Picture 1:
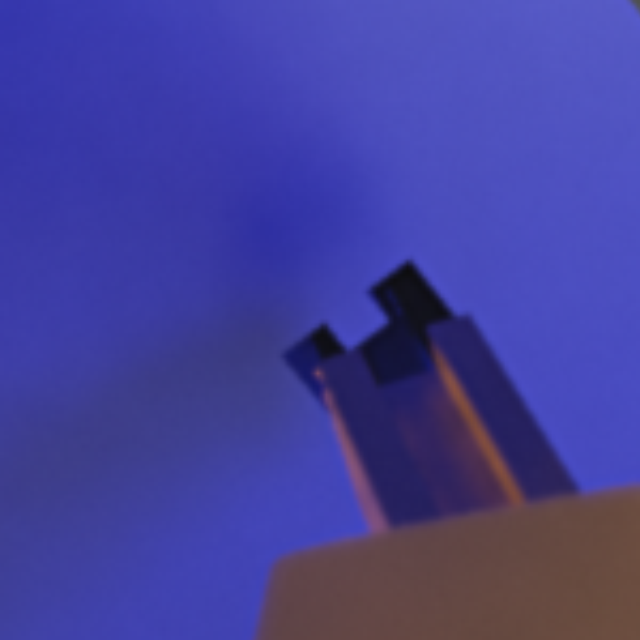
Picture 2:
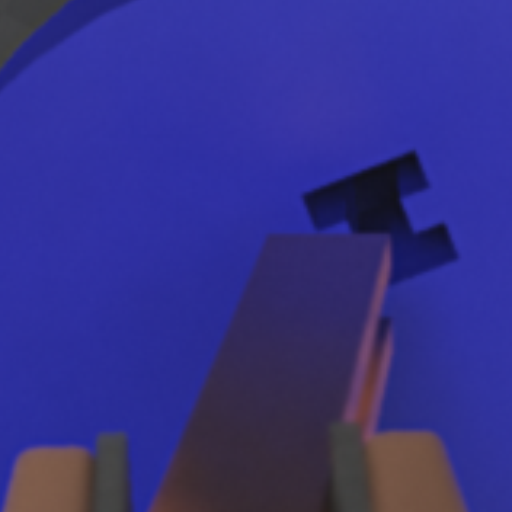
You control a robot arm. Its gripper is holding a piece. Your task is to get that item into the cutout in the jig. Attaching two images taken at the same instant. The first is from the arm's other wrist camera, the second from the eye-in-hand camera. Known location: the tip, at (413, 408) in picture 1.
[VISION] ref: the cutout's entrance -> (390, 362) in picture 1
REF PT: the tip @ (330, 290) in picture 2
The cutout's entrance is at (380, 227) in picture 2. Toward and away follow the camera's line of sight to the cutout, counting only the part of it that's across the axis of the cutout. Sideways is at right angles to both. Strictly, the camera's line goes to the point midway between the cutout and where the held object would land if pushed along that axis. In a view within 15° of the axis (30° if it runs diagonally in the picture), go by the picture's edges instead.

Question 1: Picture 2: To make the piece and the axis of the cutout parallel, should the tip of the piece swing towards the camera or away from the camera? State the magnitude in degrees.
1° away
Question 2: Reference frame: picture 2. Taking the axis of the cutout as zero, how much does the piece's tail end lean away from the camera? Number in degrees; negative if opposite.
1
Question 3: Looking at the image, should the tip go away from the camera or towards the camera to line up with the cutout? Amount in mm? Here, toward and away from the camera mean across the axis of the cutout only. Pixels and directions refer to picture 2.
0.5 mm towards
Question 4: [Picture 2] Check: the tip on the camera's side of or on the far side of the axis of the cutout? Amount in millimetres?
0.5 mm to the far side
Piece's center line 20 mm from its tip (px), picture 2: (293, 411)
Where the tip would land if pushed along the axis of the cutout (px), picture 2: (328, 238)
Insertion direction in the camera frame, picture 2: [0.04, -0.28, 0.96]
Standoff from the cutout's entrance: 11.7 mm
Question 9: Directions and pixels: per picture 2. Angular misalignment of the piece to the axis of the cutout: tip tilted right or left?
Right
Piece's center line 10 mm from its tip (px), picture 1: (453, 487)
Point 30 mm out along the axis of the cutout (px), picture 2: (400, 377)
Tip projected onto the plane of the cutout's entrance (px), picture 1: (360, 307)
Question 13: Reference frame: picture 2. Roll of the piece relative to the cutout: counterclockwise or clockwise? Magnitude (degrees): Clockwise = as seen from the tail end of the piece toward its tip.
20° clockwise
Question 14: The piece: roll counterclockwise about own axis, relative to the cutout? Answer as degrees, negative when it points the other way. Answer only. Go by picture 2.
-20
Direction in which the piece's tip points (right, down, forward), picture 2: [0.15, -0.30, 0.94]
